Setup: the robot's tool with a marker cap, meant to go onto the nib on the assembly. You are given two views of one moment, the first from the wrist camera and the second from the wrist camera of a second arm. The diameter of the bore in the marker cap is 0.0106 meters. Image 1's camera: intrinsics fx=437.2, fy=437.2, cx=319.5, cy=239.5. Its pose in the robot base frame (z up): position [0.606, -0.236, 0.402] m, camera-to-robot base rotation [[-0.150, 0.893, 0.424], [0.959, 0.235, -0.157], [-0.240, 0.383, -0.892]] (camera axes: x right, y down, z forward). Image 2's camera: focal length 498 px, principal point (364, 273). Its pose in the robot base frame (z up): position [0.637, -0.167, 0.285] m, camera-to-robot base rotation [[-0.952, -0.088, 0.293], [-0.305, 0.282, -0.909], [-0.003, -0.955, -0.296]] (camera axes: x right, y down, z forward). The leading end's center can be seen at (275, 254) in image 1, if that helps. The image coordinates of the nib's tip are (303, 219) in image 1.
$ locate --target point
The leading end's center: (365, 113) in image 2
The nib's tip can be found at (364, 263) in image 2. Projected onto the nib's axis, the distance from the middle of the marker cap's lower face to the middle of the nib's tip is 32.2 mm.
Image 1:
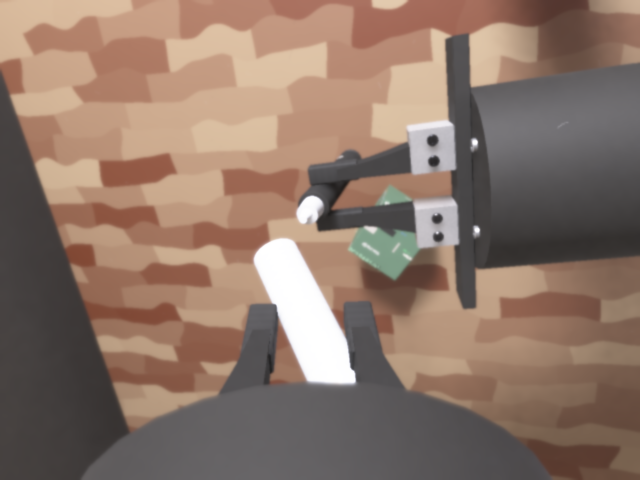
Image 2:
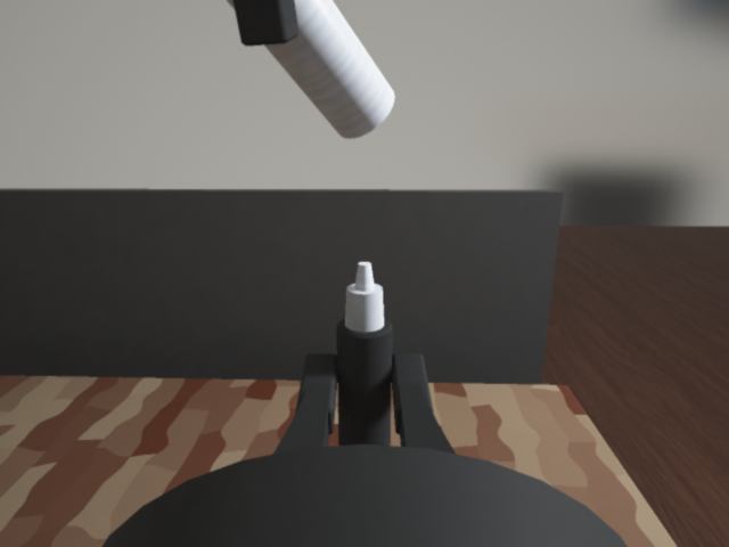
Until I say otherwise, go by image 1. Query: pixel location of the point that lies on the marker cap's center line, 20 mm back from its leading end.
(301, 306)
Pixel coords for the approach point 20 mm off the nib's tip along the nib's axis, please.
(286, 240)
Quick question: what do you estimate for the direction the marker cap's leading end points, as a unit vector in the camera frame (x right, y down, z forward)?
[-0.42, -0.72, 0.55]
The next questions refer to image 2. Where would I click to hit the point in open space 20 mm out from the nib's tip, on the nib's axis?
(364, 173)
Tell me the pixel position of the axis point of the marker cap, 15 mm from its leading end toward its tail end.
(322, 55)
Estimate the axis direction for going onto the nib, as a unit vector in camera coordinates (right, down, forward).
[0.00, 0.96, 0.30]
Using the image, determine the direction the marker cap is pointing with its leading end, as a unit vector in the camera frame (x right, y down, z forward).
[0.53, 0.48, 0.69]
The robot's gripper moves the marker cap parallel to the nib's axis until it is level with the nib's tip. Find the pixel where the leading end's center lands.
(365, 264)
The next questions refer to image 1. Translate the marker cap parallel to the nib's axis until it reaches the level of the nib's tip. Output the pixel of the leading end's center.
(303, 219)
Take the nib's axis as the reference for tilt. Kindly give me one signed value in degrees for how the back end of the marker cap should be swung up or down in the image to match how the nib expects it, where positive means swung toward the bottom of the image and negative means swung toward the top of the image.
-26.6°
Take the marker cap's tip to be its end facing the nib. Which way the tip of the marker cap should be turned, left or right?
It should be turned to the right.
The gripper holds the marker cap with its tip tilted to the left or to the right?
The tip is tilted to the left.
